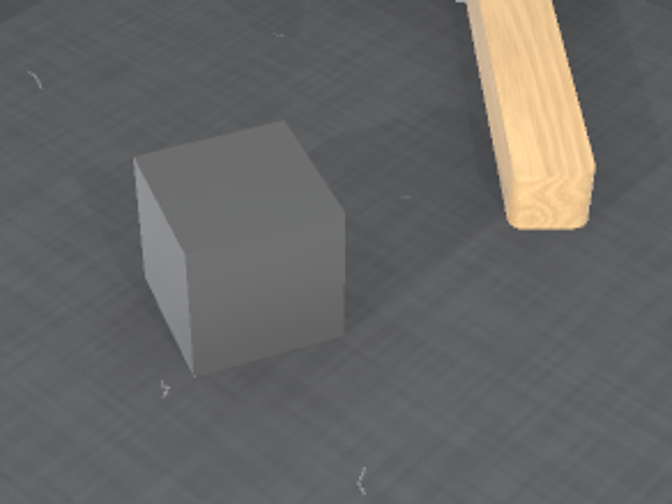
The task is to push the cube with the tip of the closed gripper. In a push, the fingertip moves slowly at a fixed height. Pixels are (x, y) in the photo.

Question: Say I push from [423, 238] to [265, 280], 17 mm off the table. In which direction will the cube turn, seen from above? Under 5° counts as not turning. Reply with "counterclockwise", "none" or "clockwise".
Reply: clockwise
